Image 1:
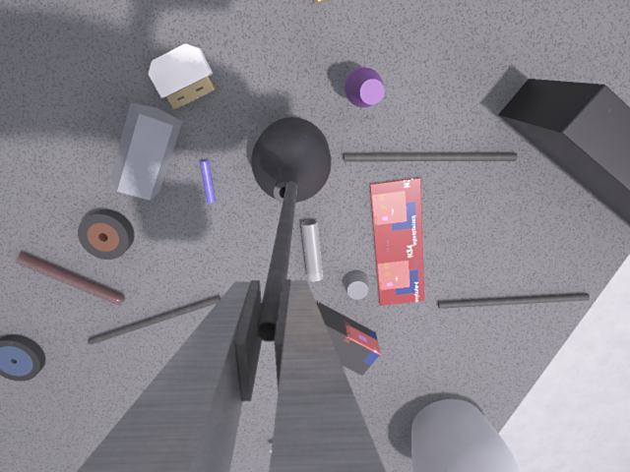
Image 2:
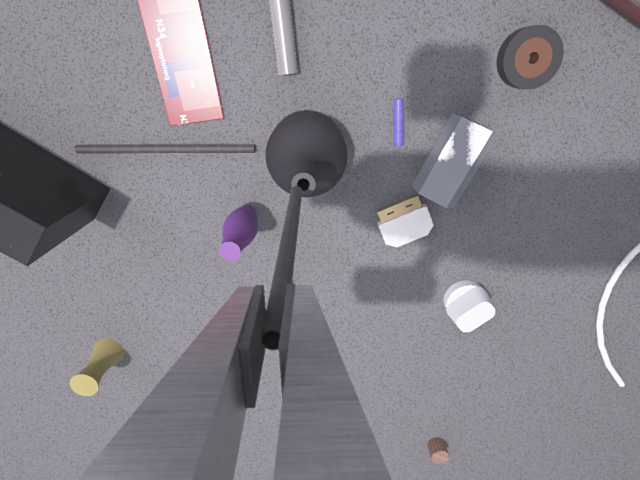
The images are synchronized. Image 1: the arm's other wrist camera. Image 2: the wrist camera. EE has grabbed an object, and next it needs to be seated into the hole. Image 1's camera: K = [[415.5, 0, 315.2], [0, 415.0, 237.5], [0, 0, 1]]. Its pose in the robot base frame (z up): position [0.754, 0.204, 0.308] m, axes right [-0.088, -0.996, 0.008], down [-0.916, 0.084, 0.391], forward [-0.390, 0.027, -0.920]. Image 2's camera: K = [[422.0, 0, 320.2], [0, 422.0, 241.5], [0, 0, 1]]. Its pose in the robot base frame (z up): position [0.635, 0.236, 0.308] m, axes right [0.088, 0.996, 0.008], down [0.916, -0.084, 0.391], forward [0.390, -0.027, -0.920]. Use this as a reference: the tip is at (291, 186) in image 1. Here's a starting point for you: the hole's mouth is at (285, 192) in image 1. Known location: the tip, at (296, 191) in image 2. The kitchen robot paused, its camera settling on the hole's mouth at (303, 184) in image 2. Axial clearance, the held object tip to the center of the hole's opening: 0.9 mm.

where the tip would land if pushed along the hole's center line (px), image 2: (296, 191)
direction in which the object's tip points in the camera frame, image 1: [-0.01, -0.39, 0.92]
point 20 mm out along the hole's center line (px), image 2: (302, 195)
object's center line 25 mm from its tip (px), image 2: (294, 206)

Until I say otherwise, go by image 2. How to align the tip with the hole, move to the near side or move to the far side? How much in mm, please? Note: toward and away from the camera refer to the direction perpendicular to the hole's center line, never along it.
4 mm to the near side
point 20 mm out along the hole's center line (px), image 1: (282, 204)
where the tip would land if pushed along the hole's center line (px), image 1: (291, 186)
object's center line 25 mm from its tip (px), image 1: (289, 201)
